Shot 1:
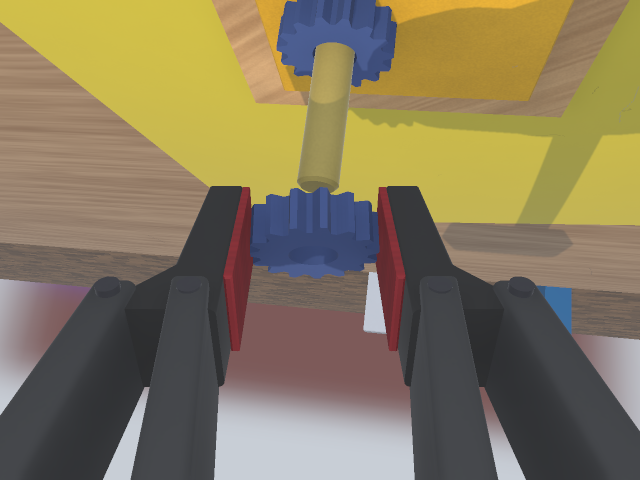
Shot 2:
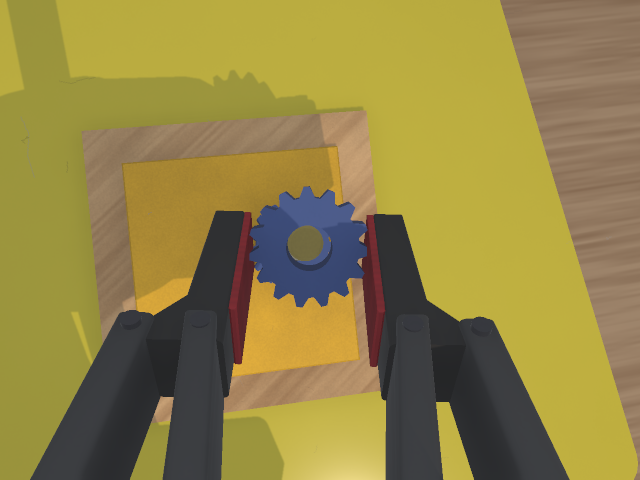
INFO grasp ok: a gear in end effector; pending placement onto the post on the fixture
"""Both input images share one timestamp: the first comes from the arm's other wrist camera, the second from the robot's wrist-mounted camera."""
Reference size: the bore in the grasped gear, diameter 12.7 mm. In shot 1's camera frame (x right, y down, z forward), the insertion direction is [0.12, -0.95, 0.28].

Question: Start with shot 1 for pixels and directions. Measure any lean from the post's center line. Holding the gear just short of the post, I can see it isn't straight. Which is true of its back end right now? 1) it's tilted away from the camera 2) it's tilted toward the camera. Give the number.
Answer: 2
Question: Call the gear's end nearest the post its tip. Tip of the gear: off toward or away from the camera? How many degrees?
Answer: Away, 8°
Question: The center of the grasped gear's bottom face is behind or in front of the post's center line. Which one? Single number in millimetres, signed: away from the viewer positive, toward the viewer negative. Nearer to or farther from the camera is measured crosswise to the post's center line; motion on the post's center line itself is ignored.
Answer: 0
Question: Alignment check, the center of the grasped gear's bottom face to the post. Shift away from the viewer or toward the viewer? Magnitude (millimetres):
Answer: 0 mm
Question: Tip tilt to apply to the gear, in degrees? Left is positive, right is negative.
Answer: -7°
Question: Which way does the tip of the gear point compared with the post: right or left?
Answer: Left
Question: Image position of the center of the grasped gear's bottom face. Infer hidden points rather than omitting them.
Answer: (313, 218)
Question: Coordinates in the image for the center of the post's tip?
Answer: (317, 187)
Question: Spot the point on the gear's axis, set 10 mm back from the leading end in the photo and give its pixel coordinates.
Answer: (313, 253)
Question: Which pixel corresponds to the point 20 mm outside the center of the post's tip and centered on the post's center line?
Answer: (307, 260)
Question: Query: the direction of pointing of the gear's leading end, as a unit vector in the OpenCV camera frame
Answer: [0.00, -0.91, 0.41]
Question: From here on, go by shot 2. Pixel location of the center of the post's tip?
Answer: (305, 243)
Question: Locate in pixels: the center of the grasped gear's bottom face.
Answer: (309, 243)
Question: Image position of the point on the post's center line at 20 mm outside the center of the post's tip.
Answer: (314, 241)
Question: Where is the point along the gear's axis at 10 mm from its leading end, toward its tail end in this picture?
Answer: (309, 248)
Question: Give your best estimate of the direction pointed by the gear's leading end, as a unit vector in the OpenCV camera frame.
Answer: [-0.01, -0.11, 0.99]
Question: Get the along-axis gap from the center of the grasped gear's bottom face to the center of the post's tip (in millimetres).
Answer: 9
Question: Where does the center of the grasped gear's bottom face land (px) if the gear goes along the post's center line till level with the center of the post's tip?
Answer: (305, 244)
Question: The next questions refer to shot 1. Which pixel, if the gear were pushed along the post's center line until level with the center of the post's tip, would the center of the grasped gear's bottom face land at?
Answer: (317, 187)
